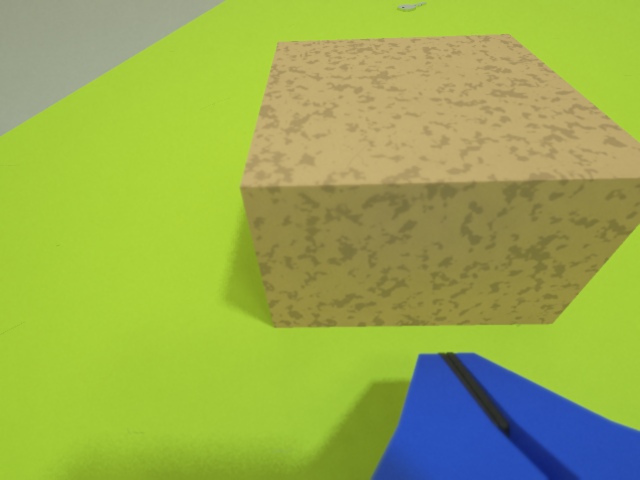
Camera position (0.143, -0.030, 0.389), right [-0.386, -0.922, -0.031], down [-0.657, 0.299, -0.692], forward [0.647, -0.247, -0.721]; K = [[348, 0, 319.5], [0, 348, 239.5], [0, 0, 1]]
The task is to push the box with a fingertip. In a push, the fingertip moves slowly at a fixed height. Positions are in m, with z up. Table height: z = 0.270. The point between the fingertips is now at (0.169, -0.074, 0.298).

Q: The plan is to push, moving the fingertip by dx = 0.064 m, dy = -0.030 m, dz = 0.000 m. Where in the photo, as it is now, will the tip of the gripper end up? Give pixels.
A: (407, 193)

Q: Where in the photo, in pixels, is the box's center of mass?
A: (401, 168)

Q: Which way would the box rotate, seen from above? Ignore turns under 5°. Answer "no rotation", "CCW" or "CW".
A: no rotation

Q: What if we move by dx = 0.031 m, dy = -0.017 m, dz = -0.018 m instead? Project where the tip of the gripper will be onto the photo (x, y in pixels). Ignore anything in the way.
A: (420, 292)

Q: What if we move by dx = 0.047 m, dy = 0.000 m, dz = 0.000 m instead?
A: (363, 244)
